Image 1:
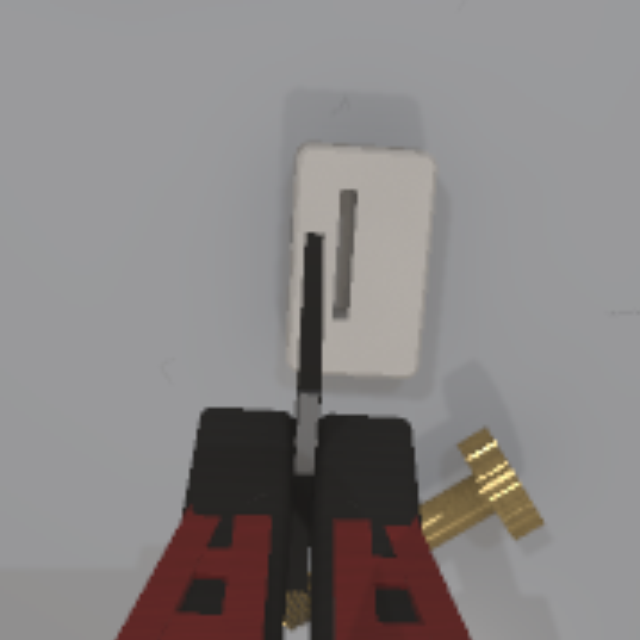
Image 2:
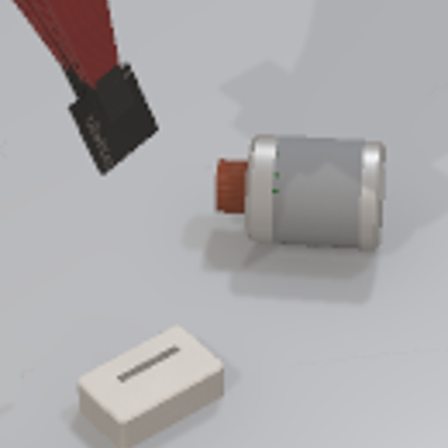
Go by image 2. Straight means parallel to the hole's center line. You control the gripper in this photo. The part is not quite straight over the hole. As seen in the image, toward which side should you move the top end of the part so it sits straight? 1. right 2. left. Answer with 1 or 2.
1
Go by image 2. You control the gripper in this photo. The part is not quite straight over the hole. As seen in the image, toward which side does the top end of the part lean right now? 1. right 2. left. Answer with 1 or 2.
2
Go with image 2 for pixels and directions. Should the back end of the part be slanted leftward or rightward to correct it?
It should be slanted rightward.
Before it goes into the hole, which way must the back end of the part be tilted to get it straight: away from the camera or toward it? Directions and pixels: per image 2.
The back end must be tilted 9° away from the camera.
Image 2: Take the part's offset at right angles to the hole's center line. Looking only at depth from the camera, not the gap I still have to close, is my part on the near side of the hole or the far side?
It's on the far side.
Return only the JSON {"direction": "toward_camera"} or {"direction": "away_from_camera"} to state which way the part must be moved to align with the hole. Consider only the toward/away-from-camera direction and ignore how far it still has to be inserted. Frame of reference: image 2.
{"direction": "toward_camera"}
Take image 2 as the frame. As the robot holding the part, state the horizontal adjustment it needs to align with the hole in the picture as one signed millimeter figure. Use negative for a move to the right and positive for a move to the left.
-2.7 mm
